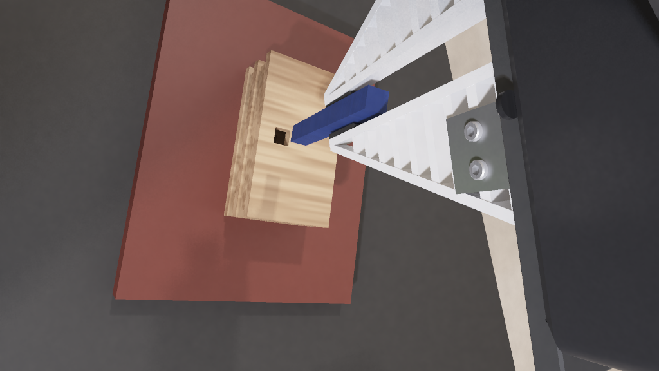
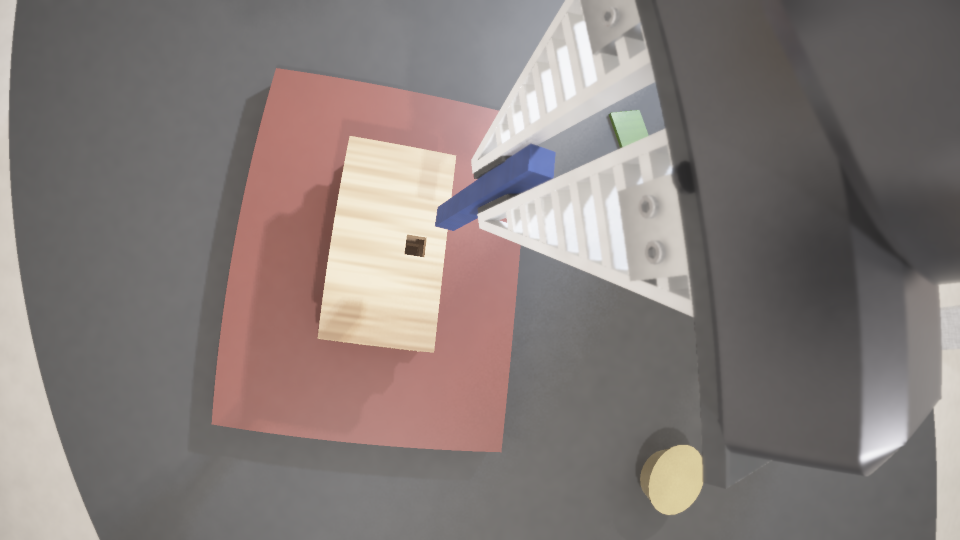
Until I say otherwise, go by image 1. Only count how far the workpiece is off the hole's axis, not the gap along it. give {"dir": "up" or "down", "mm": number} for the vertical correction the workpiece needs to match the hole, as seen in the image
{"dir": "up", "mm": 2.1}
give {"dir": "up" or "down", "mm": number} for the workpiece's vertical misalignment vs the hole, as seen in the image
{"dir": "down", "mm": 2.1}
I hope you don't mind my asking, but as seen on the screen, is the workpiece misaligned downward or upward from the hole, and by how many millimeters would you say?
Downward, 2.1 mm
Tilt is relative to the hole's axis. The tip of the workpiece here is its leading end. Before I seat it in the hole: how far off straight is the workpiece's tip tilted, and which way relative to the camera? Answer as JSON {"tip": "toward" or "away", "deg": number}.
{"tip": "away", "deg": 7}
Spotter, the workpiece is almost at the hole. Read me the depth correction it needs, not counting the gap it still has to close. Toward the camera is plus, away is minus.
-6.9 mm
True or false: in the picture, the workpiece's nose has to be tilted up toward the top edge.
True
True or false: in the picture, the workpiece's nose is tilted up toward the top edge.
False
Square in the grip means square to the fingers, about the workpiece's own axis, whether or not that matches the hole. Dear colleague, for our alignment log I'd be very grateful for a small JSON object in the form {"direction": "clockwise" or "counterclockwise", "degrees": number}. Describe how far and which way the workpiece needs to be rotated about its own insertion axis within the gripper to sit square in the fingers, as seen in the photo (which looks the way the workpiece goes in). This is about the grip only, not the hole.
{"direction": "counterclockwise", "degrees": 16}
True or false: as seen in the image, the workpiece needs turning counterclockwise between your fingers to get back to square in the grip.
True
